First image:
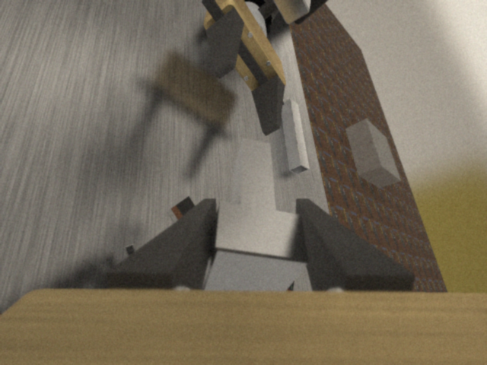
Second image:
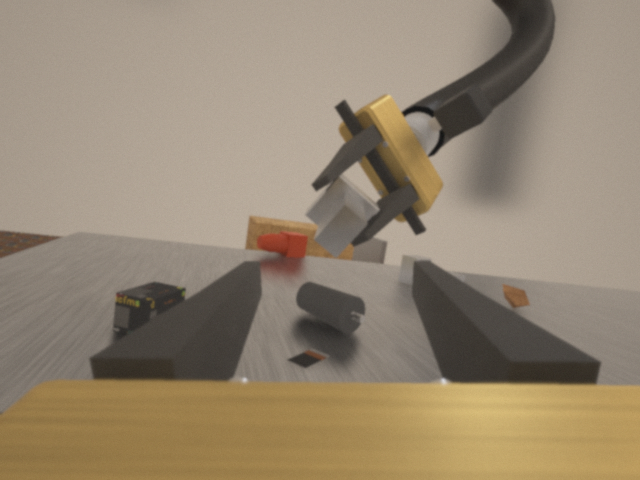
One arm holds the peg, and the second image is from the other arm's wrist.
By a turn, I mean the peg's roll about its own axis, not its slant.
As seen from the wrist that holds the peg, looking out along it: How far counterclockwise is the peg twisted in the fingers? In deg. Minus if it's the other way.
-15
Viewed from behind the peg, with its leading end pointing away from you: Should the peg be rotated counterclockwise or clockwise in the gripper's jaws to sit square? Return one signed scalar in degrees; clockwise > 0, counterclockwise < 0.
-15
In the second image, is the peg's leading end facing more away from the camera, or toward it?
Toward
